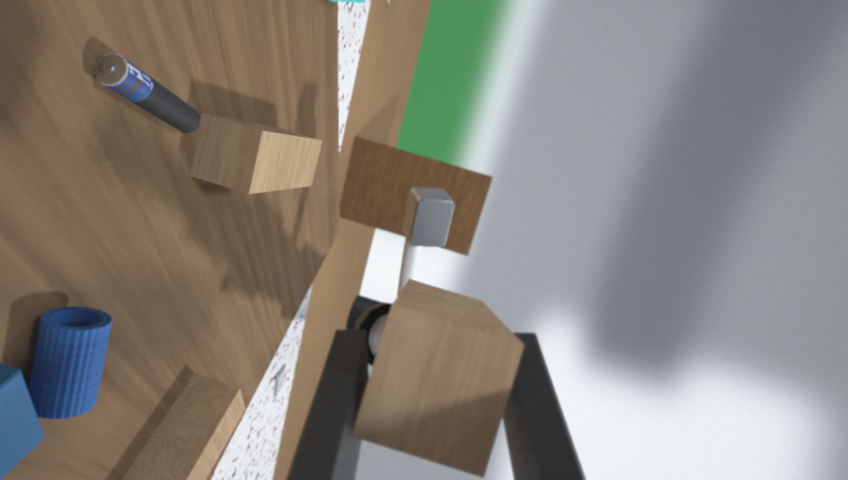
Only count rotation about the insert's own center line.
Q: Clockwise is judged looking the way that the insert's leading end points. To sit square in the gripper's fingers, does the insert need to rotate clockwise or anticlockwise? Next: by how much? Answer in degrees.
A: anticlockwise, 16°

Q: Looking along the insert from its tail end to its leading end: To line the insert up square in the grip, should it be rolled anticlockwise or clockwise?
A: anticlockwise

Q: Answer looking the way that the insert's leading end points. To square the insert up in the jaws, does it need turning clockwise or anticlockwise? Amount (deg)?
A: anticlockwise, 16°

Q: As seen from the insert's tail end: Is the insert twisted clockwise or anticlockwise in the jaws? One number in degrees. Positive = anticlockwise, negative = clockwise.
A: -16
